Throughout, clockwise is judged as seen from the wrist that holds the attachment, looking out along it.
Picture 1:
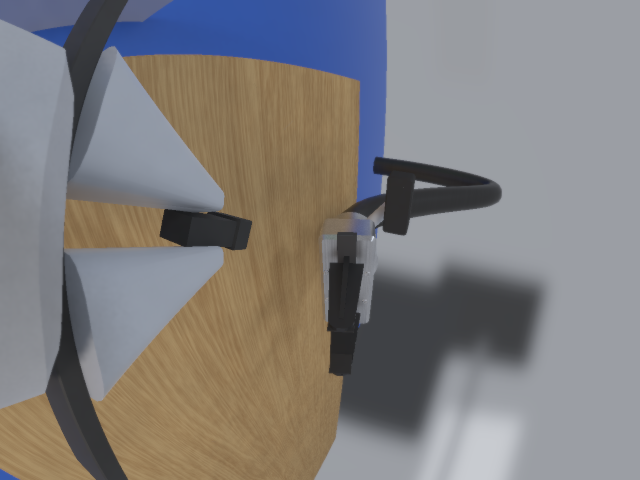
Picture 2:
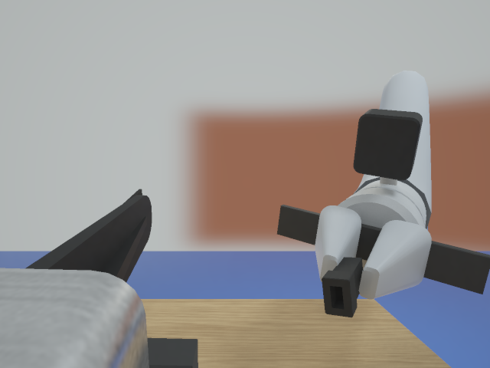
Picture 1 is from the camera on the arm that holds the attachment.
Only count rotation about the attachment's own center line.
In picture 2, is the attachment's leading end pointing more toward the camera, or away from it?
toward
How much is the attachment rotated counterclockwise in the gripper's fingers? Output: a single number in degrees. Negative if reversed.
-15
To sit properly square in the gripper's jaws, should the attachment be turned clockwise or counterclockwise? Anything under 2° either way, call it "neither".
counterclockwise
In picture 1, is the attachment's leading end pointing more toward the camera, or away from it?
away
